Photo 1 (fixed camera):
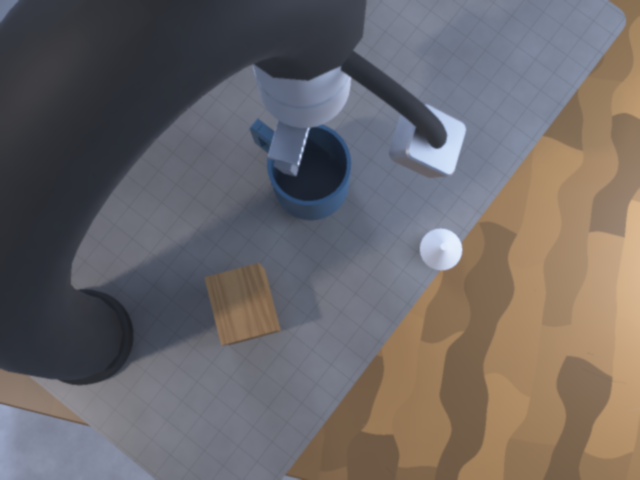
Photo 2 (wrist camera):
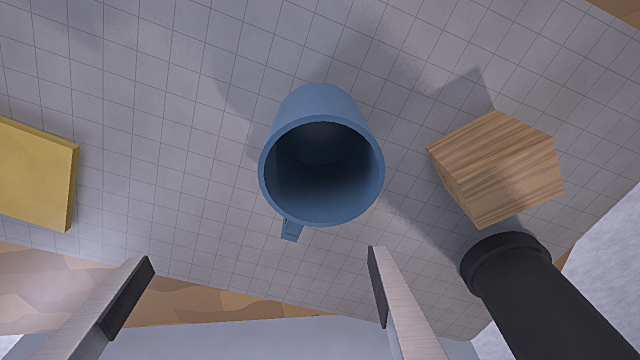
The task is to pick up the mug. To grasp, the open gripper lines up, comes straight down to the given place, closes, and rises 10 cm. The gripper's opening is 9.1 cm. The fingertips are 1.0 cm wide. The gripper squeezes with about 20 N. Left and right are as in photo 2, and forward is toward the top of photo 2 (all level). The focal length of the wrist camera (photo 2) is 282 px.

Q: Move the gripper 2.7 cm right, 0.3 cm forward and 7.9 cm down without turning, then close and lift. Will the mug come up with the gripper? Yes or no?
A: Yes

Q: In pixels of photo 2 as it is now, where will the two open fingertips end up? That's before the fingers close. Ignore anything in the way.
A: (251, 169) and (388, 163)

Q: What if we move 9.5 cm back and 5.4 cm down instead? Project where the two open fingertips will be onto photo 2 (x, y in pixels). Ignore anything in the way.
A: (224, 301) and (344, 296)

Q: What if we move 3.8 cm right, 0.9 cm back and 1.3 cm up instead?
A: (238, 303) and (465, 293)

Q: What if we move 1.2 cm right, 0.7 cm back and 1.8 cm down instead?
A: (199, 247) and (385, 239)
